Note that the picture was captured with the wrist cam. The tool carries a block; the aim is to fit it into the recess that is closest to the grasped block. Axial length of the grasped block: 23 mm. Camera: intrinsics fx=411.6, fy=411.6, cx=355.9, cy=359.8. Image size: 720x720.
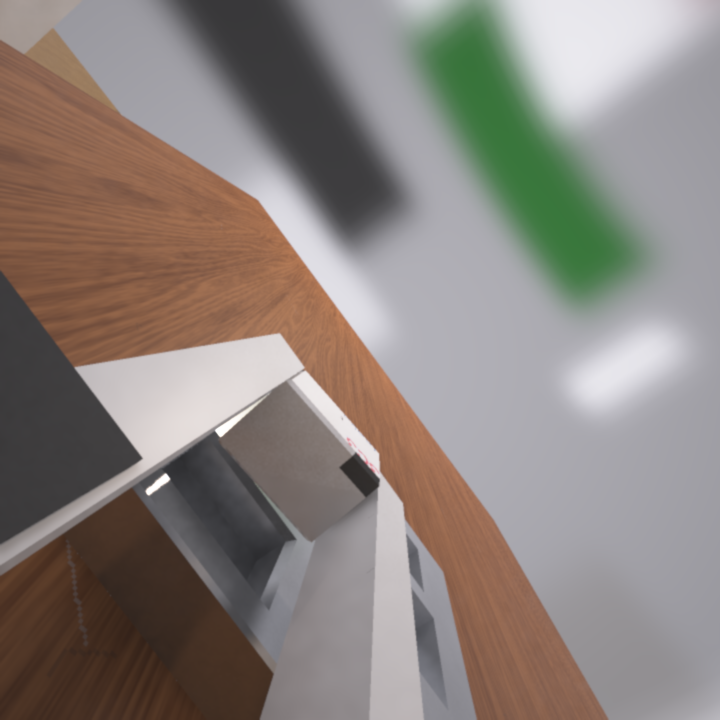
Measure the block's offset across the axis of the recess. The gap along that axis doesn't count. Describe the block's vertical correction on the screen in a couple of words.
Move it down
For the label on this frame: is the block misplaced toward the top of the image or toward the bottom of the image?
Top
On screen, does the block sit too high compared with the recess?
Yes
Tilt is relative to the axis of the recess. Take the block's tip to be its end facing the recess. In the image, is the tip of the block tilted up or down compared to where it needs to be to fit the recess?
down
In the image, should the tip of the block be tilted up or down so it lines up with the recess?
up
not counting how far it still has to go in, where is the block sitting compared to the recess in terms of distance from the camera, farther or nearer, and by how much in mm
farther, 6 mm
